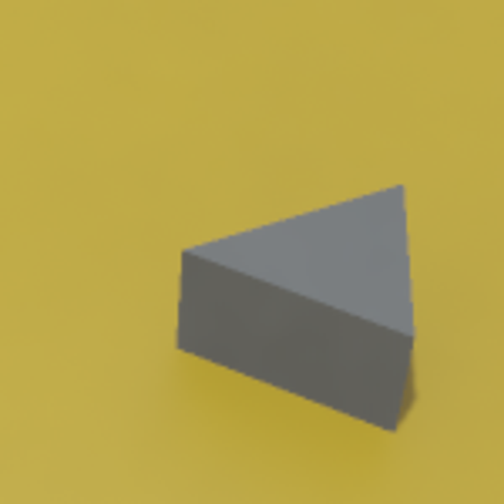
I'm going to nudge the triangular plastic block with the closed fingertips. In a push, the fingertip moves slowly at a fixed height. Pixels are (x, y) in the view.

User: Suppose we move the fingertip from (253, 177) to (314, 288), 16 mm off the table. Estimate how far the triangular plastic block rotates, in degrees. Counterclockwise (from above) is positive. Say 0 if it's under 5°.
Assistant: 0
